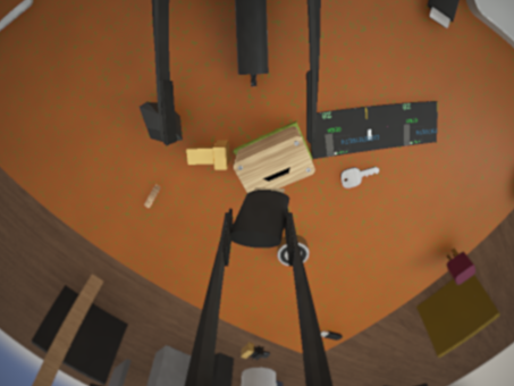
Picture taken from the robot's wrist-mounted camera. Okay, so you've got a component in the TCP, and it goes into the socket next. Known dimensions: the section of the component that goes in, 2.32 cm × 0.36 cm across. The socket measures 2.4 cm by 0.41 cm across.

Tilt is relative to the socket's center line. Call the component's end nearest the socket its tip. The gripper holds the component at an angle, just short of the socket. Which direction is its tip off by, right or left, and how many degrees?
Right, 10.7 degrees
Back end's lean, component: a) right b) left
b
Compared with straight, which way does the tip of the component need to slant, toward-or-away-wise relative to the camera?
Away from the camera
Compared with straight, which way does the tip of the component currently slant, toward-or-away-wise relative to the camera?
Toward the camera
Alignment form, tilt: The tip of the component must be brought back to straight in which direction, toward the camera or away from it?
The tip must be brought back 3.3° away from the camera.
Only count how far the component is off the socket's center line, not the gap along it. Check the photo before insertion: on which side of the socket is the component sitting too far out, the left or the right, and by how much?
The left, 7 mm
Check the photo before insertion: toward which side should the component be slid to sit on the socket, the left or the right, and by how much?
The right, 7 mm
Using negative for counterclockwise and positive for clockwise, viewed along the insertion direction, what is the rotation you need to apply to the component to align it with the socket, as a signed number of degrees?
-22.7°
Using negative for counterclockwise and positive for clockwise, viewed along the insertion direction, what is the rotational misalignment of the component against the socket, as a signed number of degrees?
+22.7°
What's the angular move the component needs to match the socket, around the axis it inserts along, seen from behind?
22.7 degrees counterclockwise
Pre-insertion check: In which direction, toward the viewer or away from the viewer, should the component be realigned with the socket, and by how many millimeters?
Toward the viewer, 3 mm
